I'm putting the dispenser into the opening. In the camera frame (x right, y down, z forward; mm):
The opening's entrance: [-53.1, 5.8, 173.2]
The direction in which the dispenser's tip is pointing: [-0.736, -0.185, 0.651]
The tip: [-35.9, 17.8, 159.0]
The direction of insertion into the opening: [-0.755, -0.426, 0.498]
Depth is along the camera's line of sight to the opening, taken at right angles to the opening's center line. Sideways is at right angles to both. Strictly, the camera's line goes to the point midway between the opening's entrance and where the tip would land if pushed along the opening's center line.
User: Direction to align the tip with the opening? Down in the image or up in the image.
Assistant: up
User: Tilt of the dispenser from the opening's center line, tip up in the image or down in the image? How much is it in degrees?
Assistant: down, 8°
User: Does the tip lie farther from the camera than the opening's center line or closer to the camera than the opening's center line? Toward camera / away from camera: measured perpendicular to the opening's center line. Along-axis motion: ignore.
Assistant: closer
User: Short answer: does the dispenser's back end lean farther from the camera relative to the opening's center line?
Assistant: no
